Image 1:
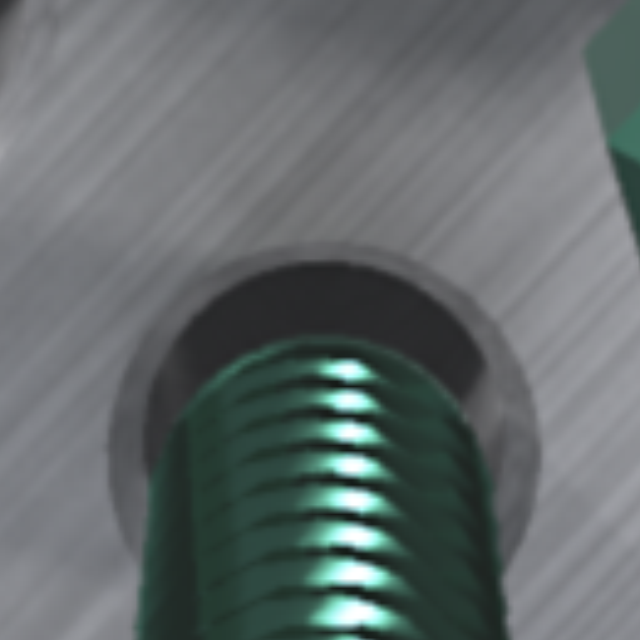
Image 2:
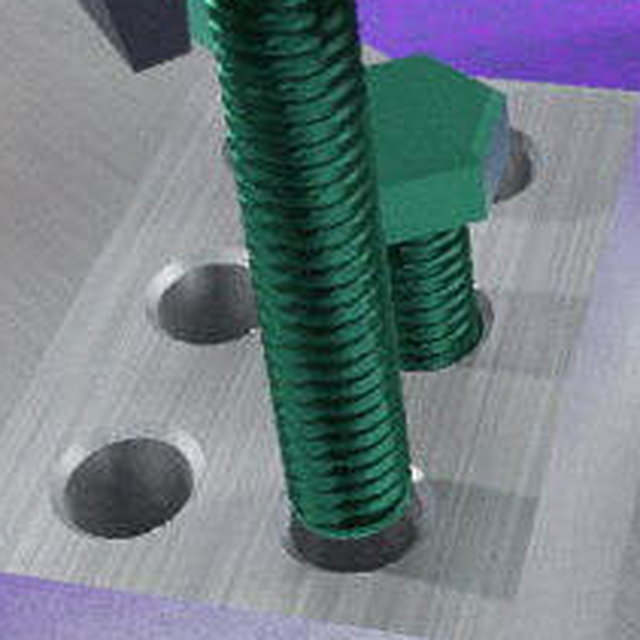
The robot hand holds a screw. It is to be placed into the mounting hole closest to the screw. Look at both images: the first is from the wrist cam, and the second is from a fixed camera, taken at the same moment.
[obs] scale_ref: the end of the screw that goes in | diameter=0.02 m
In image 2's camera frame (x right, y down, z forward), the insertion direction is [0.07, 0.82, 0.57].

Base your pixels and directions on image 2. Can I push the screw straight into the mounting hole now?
Yes. It's lined up and straight, so push it straight in.
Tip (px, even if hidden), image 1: (321, 498)
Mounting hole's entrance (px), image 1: (324, 455)
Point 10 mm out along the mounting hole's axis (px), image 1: (325, 544)
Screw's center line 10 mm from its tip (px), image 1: (322, 591)
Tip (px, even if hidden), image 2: (351, 492)
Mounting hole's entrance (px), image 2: (354, 511)
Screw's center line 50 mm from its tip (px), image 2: (317, 251)
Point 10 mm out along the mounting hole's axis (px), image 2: (348, 467)
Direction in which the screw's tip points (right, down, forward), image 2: [0.07, 0.82, 0.57]
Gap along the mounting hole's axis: 0.5 cm
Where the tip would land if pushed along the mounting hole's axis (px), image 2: (354, 512)
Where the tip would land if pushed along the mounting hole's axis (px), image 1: (320, 458)
